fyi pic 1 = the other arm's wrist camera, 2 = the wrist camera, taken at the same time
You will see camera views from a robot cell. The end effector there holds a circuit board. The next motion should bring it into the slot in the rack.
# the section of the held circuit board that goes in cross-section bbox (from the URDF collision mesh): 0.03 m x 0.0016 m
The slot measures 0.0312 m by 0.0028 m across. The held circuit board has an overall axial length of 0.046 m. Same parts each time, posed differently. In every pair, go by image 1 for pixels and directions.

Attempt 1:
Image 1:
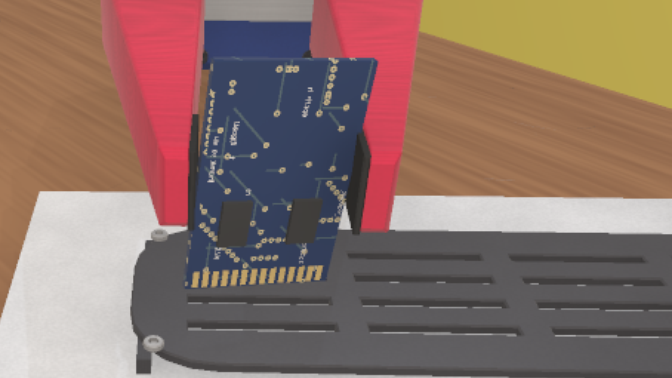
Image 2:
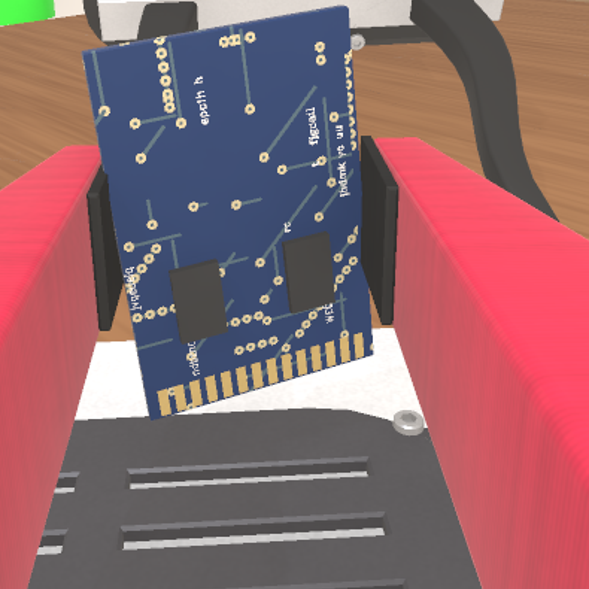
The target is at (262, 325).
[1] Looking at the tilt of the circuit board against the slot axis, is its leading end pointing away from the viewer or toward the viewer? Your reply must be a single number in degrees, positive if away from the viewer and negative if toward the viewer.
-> -1.0
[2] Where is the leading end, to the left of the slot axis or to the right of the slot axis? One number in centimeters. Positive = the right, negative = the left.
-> -0.21
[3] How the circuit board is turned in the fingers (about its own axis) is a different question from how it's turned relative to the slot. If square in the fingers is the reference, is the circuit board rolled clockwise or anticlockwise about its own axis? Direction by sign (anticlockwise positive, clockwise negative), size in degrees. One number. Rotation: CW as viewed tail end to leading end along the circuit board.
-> 17.5
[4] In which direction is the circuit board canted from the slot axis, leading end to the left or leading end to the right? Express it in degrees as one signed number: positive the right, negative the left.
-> -4.9
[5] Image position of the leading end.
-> (255, 283)
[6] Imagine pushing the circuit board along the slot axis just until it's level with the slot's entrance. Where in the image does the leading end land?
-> (251, 330)
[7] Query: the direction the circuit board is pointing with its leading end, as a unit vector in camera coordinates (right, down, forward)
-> [-0.08, 0.82, 0.57]

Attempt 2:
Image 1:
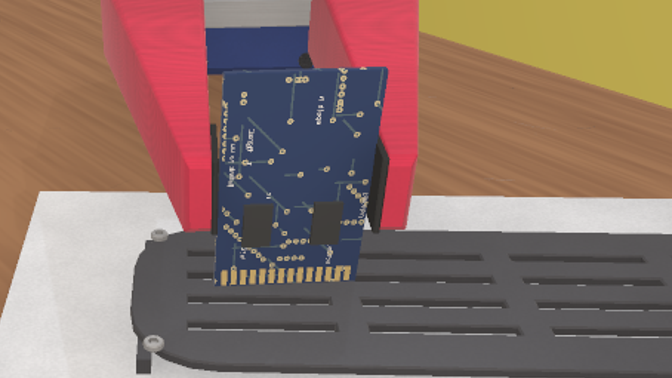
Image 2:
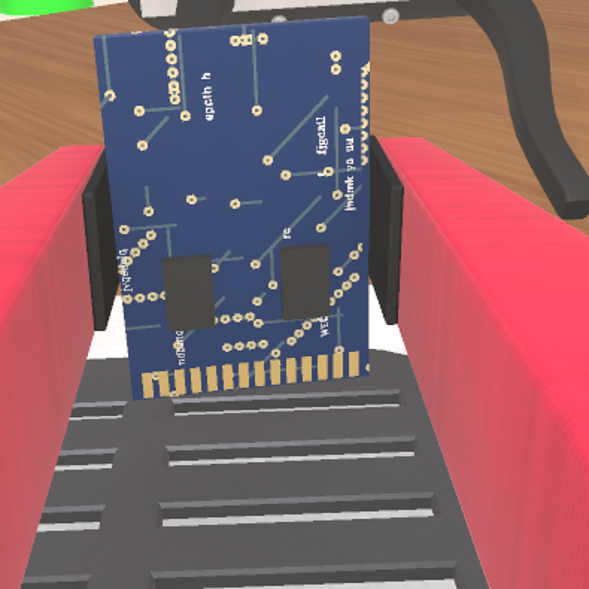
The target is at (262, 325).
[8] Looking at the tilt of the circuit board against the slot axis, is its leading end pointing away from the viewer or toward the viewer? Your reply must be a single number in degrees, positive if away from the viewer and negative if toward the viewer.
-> 0.0
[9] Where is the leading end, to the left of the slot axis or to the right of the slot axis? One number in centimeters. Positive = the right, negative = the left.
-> 0.37
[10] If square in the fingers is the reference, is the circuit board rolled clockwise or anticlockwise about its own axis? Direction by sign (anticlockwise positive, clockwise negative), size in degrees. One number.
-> 5.8
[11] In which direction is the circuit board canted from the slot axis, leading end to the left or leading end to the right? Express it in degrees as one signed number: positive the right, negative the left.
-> 0.0
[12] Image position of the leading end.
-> (284, 282)
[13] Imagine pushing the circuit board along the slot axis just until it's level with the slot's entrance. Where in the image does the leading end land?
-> (281, 309)
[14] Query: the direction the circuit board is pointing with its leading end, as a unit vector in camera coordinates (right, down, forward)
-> [0.01, 0.82, 0.57]

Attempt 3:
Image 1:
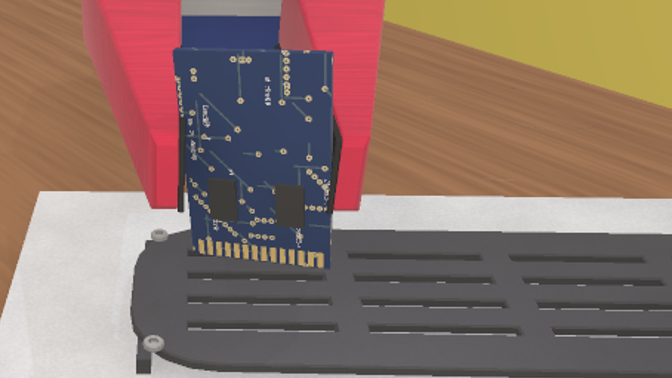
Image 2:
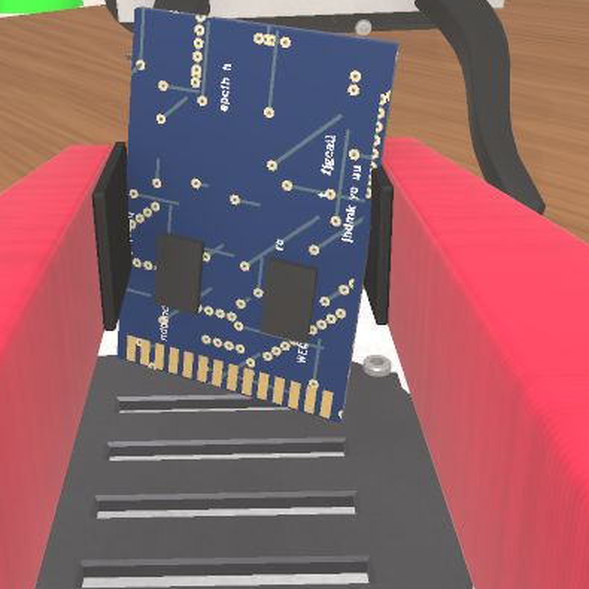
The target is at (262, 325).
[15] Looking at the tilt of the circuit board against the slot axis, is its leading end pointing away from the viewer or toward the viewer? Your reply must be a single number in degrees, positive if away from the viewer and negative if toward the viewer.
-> 2.3
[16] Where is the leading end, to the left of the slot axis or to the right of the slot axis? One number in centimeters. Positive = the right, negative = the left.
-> -0.14
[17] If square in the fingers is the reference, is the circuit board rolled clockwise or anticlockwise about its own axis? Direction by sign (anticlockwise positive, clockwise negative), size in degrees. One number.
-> -19.8
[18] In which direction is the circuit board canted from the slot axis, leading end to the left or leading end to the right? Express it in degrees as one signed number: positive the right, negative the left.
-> 6.3
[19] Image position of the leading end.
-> (260, 259)
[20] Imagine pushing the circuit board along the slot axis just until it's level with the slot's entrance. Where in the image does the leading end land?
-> (257, 298)
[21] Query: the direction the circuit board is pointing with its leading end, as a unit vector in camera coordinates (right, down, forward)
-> [0.12, 0.80, 0.59]

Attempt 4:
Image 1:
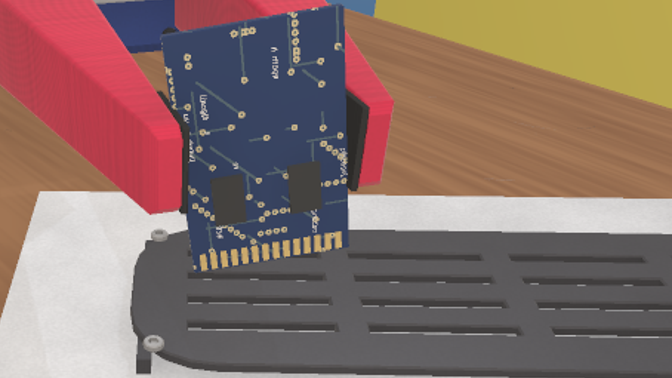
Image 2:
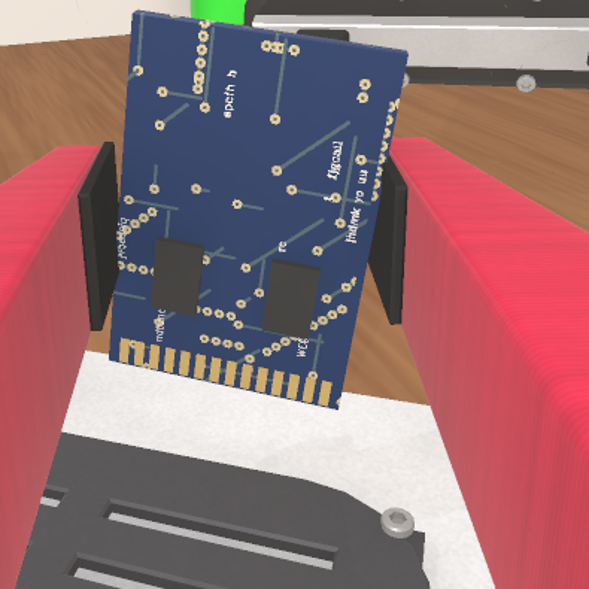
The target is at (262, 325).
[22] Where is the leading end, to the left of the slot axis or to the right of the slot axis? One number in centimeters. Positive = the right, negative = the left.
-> 0.05
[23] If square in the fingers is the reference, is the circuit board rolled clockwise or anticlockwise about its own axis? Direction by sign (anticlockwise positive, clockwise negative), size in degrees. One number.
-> -10.7
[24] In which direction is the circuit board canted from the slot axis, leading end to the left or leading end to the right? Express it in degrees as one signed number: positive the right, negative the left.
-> 8.2
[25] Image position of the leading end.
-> (270, 258)
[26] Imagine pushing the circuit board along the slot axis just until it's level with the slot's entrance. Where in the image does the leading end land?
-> (263, 339)
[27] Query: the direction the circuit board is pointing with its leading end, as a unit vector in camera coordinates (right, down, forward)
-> [0.15, 0.82, 0.56]

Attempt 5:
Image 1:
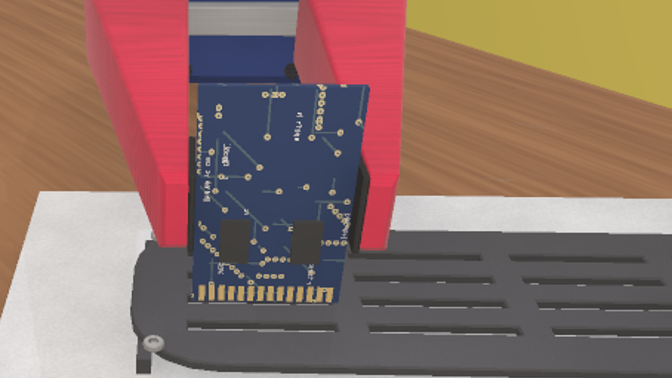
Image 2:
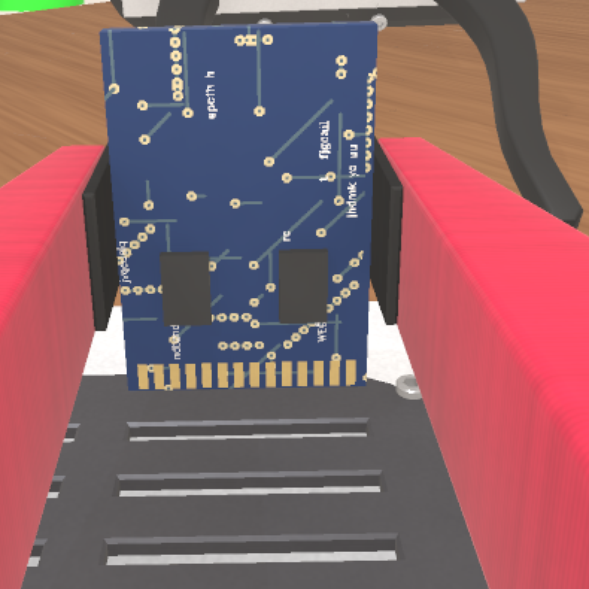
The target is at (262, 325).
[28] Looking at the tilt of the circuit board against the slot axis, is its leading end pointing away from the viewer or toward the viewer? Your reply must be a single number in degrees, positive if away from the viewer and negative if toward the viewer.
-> 0.0
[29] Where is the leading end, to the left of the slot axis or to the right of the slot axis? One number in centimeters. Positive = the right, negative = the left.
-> 0.00
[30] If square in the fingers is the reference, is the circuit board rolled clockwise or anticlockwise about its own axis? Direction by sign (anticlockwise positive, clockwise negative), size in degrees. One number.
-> 0.0
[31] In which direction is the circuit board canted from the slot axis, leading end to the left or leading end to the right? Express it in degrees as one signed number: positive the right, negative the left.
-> 0.0
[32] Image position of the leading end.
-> (264, 300)
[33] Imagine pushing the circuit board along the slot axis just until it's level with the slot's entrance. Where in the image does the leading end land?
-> (262, 325)
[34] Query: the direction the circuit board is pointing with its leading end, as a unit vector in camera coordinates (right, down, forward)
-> [0.01, 0.82, 0.57]

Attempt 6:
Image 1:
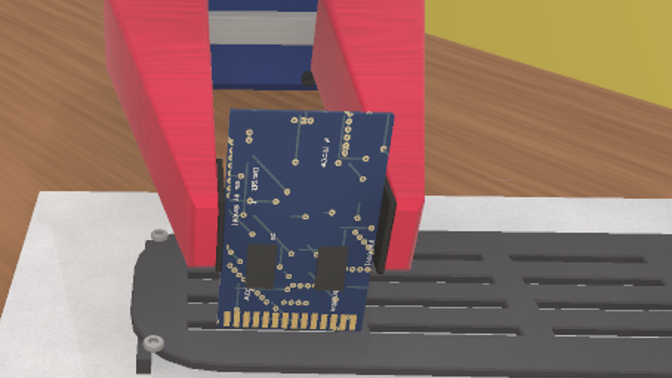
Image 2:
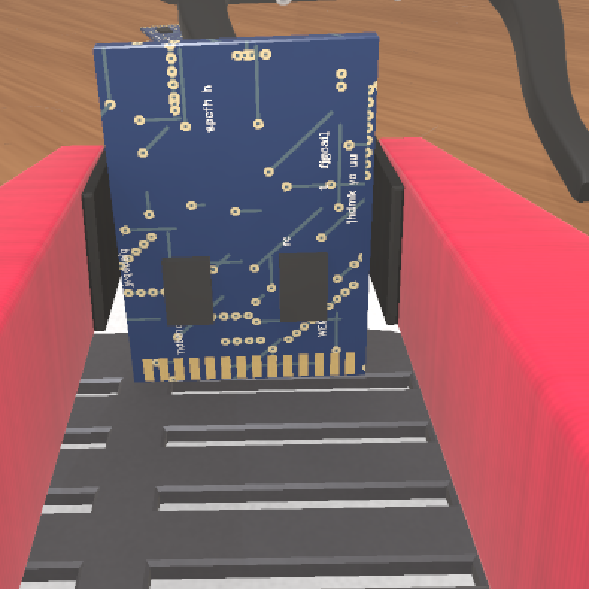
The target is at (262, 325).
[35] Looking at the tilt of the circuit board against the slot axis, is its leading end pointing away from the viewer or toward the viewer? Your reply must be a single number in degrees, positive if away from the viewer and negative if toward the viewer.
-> -6.3
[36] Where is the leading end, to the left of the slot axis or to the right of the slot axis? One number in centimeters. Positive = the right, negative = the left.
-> 0.55
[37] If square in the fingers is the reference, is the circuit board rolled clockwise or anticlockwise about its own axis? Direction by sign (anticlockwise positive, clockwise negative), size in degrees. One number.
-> 0.0
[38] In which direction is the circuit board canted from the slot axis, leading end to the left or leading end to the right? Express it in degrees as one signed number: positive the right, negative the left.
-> 0.0
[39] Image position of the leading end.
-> (288, 327)
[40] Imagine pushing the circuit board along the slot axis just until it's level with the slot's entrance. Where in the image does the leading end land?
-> (288, 329)
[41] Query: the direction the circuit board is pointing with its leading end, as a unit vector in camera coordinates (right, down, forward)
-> [-0.01, 0.88, 0.48]
